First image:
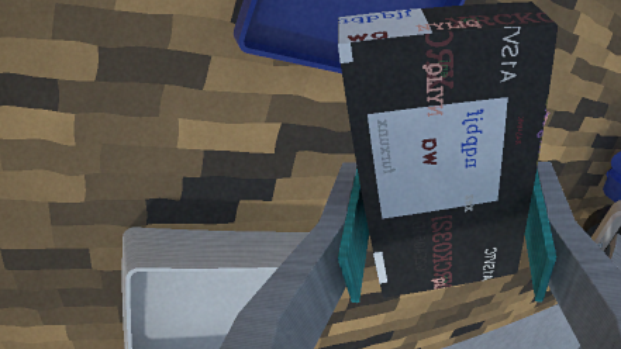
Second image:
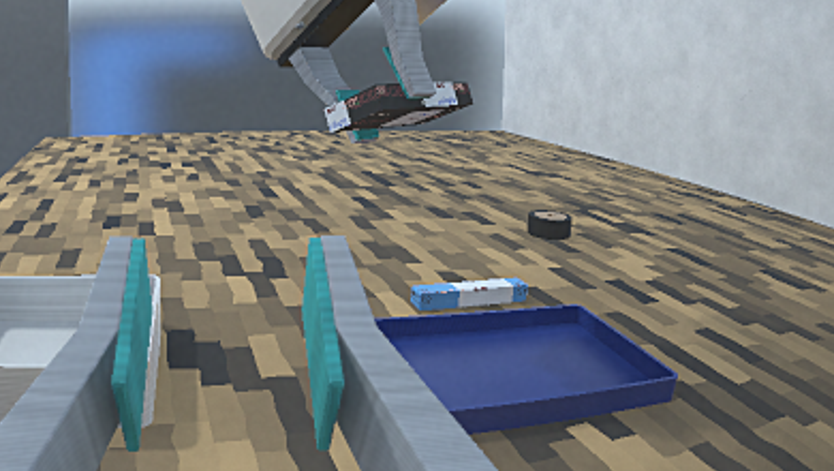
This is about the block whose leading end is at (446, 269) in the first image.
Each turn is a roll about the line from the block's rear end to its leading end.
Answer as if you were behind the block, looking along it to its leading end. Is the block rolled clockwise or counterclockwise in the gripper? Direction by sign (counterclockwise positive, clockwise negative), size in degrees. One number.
12

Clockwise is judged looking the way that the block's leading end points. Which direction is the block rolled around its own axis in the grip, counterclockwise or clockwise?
counterclockwise

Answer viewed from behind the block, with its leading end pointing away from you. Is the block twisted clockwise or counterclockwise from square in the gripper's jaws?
counterclockwise
